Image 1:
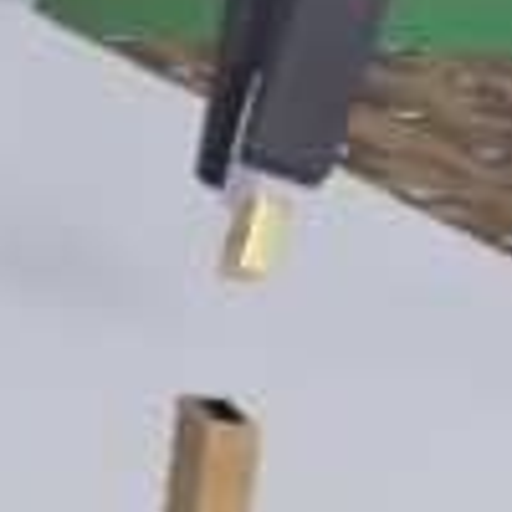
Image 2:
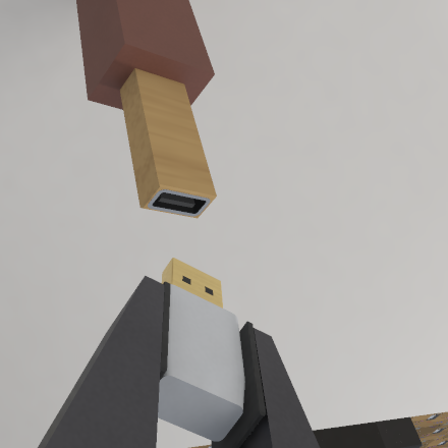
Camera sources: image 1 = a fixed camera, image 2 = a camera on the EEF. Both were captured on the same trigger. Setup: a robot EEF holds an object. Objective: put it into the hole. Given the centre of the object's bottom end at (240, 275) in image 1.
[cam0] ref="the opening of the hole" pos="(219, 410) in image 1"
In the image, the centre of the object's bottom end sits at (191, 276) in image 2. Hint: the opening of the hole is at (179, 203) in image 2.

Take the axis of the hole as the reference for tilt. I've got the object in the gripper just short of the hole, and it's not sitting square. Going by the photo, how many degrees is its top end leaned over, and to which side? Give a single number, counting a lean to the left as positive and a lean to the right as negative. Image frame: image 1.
-7°
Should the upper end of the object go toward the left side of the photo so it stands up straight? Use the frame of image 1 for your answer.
Yes
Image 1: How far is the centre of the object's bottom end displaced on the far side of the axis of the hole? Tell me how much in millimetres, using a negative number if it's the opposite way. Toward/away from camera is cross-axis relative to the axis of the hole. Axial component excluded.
3
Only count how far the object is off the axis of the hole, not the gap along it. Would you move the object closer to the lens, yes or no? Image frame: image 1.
Yes
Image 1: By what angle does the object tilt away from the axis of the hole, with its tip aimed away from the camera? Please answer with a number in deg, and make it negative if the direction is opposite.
-26
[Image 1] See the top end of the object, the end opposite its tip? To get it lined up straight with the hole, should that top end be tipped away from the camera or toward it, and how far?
Toward the camera, 26 degrees.
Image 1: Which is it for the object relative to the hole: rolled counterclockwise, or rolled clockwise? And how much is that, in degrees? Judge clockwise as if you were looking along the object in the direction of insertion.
clockwise, 2°
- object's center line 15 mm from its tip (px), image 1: (263, 186)
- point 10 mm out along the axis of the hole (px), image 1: (226, 348)
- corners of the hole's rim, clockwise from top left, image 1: (192, 397), (223, 399), (246, 422), (215, 421)
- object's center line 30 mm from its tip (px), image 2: (193, 389)
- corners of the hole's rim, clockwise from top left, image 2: (162, 191), (207, 200), (195, 214), (150, 205)
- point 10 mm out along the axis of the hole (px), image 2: (187, 238)
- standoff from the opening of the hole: 21 mm
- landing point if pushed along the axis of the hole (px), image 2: (173, 196)
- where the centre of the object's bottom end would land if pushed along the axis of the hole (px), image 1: (225, 405)
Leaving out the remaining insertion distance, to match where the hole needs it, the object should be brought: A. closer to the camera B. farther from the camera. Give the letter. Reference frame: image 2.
B
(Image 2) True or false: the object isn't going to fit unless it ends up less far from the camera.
False
